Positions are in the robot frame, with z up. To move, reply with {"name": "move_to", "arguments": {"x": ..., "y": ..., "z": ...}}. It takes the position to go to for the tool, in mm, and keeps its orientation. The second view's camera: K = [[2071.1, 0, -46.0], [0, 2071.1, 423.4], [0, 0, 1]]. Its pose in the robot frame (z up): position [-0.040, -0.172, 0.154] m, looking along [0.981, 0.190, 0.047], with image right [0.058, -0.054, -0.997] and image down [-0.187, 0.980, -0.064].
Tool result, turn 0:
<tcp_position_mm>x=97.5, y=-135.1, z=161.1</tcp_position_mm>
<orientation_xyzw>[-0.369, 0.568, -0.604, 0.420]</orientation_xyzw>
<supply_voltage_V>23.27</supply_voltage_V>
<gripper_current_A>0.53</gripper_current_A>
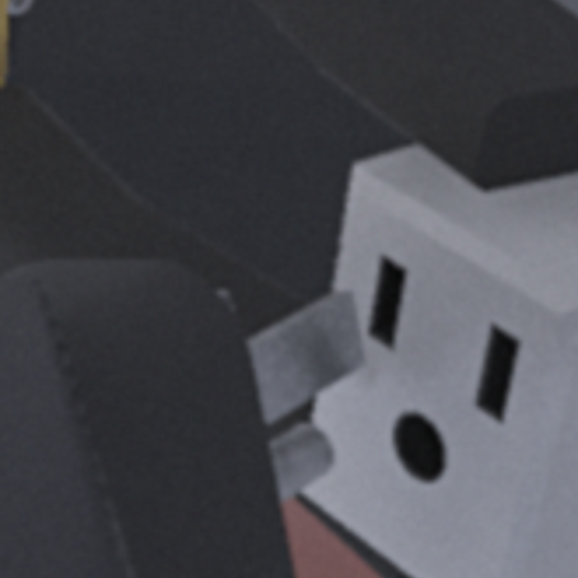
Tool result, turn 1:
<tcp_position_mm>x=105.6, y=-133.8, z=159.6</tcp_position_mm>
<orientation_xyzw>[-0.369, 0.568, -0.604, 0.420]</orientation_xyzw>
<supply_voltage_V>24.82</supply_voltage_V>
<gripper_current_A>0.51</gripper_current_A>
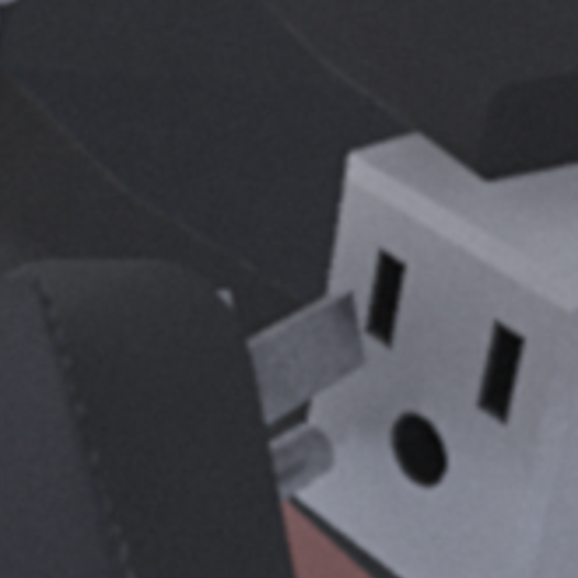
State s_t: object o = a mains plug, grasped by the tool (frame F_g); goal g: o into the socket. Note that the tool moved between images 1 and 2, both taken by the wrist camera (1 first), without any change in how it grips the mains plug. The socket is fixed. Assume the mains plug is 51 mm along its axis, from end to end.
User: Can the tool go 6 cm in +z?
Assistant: {"name": "move_to", "arguments": {"x": 105.6, "y": -133.8, "z": 219.6}}
